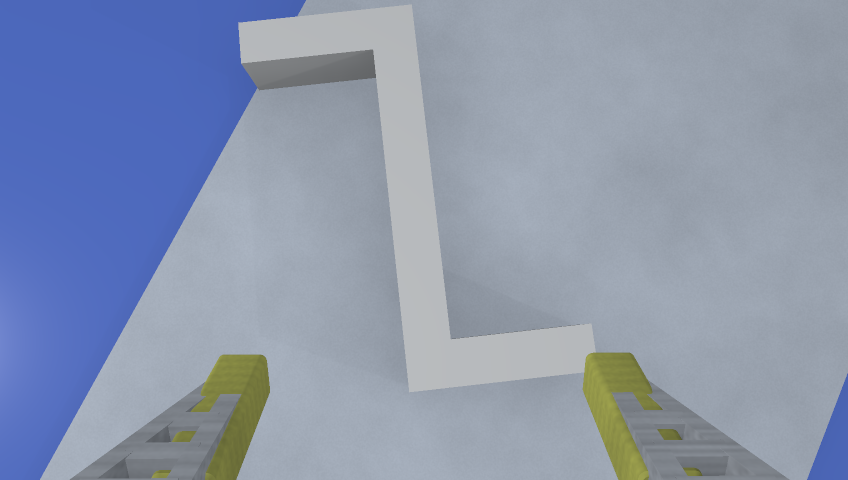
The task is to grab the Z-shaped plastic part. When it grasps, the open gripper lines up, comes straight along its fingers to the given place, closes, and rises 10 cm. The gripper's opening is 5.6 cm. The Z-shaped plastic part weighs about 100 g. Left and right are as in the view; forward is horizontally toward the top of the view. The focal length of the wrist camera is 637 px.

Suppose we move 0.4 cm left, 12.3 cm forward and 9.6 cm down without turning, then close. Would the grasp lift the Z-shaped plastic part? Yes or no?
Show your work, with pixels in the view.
Open fingertips: [335, 7] and [492, 6]
Their height above the table: 4.9 cm
Way in: clear.
Between the pads: nothing. They close 2.3 cm short of it.
Answer: No

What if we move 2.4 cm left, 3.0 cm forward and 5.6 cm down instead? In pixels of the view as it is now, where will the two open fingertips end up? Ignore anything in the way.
[234, 250] and [439, 249]

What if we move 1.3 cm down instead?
[285, 369] and [567, 367]

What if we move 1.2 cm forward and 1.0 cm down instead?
[284, 307] and [568, 305]

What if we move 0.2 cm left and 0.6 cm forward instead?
[258, 337] and [569, 336]

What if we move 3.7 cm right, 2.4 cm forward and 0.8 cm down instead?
[471, 245] and [758, 244]

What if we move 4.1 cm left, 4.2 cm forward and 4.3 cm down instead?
[157, 198] and [376, 196]

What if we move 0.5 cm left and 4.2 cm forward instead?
[249, 147] and [547, 145]

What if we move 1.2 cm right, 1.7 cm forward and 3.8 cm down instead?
[360, 295] and [592, 293]
